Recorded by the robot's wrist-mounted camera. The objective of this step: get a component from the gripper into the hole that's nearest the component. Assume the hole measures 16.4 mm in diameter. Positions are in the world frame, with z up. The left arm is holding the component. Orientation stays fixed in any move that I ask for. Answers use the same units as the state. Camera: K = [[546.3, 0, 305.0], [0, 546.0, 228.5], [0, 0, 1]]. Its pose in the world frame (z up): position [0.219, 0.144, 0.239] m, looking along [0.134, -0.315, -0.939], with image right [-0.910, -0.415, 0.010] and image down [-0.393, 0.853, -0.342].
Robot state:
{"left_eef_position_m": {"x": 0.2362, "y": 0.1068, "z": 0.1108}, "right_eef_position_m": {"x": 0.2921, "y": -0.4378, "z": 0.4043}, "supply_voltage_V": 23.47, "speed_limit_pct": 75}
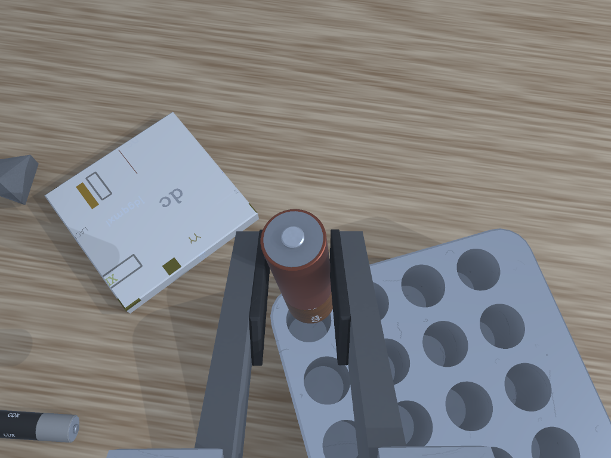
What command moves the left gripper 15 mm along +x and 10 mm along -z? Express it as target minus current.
{"x": 0.0150, "y": 0.0000, "z": -0.0100}
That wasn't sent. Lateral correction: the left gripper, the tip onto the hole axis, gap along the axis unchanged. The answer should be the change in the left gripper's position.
{"x": 0.0005, "y": -0.0011, "z": 0.0000}
